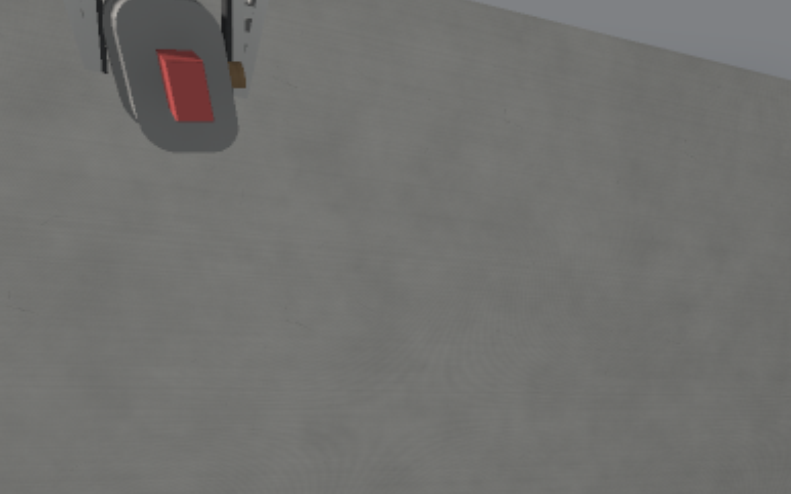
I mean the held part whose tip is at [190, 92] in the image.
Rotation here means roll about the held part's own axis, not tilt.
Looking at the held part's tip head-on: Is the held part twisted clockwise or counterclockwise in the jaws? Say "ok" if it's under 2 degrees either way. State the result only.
Counterclockwise

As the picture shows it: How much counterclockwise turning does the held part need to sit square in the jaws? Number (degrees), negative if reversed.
-9
